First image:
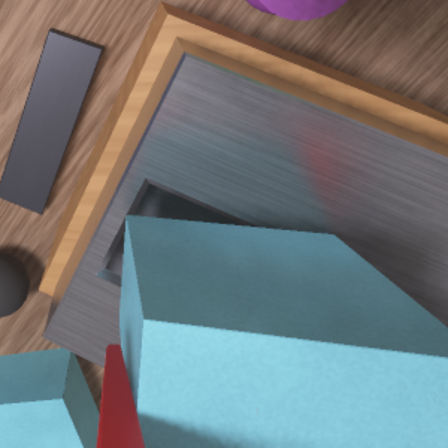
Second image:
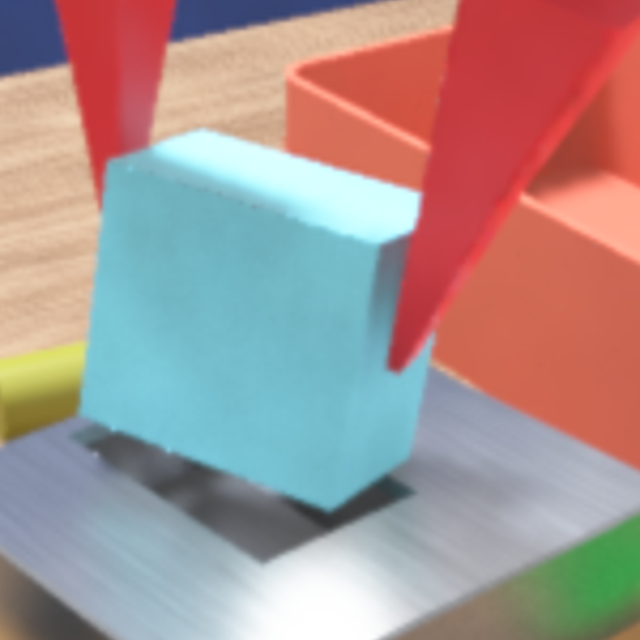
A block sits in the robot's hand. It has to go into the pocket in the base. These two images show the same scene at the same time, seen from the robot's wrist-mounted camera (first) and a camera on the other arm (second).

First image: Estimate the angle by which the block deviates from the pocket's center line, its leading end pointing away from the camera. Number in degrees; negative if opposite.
+8
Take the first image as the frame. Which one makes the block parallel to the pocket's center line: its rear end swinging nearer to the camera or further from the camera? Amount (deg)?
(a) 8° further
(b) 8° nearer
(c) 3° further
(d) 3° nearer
a
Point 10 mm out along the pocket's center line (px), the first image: (222, 298)
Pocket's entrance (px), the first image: (215, 272)
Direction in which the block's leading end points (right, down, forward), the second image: [-0.11, 0.86, 0.50]
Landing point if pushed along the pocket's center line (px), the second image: (244, 459)
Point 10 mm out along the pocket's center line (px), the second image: (236, 412)
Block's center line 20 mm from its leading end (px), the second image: (261, 328)
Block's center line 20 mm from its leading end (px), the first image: (247, 327)
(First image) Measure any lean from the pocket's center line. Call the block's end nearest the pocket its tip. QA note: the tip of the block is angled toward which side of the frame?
Left
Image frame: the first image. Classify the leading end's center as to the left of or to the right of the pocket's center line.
Right
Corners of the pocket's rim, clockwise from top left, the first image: (149, 186), (342, 271), (279, 355), (104, 272)
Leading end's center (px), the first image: (221, 278)
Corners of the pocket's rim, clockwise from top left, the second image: (81, 436), (213, 383), (401, 491), (263, 555)
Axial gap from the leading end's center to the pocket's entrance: 0.0044 m
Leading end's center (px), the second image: (244, 437)
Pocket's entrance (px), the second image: (237, 463)
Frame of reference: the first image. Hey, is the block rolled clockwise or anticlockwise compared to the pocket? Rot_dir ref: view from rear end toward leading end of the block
Anticlockwise
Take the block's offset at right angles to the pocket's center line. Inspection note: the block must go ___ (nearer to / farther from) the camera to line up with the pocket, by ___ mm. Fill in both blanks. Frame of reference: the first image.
Farther from, 1.4 mm
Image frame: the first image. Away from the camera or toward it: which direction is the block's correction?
Away from the camera.
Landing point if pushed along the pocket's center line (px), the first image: (218, 267)
